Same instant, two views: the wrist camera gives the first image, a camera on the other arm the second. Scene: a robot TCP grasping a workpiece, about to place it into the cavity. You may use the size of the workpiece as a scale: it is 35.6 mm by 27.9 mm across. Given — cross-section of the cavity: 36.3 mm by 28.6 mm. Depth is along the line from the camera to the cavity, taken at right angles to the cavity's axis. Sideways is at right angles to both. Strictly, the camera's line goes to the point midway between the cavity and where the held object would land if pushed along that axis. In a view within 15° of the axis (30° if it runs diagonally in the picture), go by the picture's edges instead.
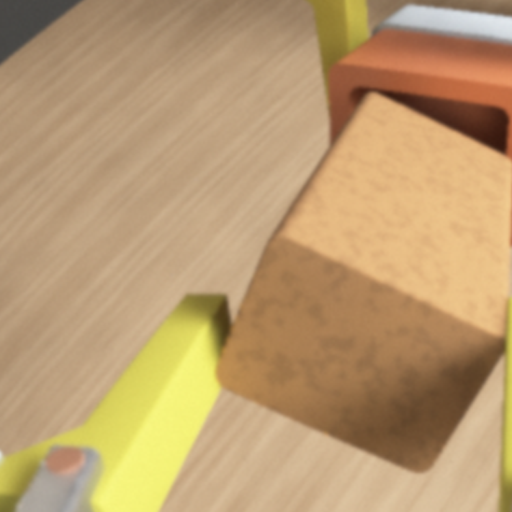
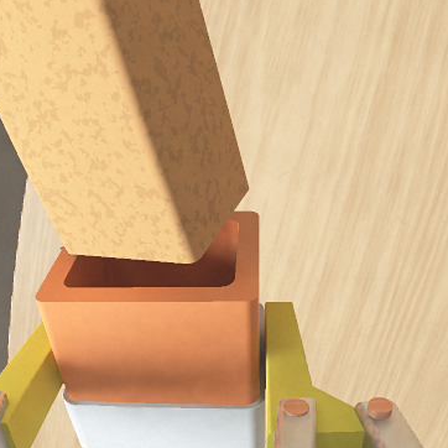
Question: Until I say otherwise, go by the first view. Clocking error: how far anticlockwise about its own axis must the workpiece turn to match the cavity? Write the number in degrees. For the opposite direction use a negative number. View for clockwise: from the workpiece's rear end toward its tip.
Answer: 23
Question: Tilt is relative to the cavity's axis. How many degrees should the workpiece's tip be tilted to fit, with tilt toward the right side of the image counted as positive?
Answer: 7°
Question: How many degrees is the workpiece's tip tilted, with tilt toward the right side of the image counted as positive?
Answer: -7°
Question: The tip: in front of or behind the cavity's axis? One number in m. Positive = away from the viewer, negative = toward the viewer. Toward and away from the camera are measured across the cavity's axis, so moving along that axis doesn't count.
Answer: 0.0028
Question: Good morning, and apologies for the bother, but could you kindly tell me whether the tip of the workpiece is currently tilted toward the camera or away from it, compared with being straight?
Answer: Away
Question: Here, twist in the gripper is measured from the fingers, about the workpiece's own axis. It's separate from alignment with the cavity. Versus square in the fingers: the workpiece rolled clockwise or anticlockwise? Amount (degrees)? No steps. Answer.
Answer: clockwise, 28°
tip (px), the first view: (414, 179)
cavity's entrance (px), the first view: (425, 155)
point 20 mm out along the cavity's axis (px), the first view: (394, 194)
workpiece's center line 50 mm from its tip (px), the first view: (380, 281)
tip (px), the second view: (156, 219)
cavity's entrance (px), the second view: (155, 250)
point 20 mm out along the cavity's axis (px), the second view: (145, 166)
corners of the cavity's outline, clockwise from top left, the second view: (95, 222), (239, 219), (234, 286), (60, 288)
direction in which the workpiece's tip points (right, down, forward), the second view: [0.21, 0.70, 0.68]
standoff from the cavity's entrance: 0.0062 m
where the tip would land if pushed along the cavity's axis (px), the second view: (159, 243)
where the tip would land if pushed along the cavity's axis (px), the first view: (423, 168)
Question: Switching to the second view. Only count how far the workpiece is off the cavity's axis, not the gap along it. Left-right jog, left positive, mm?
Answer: 1.1 mm
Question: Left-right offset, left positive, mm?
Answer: -1.1 mm
